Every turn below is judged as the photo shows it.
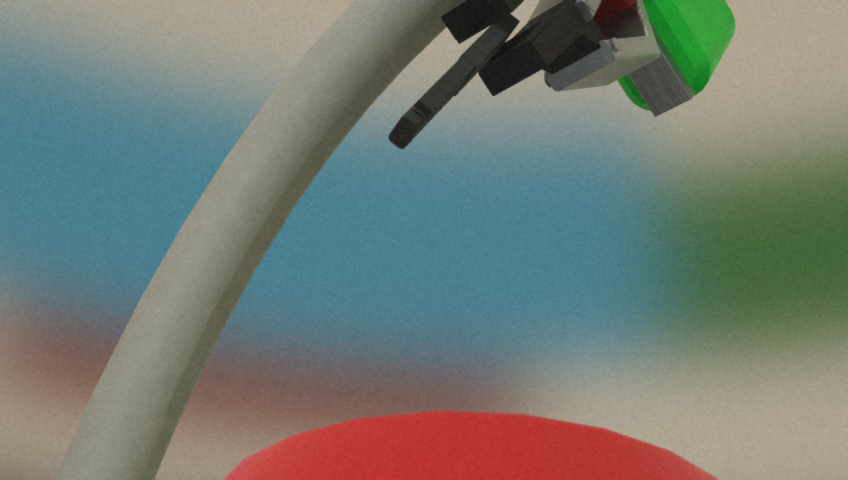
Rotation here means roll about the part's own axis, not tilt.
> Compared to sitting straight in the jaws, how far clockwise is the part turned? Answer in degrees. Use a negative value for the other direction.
-21
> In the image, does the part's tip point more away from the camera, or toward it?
Toward
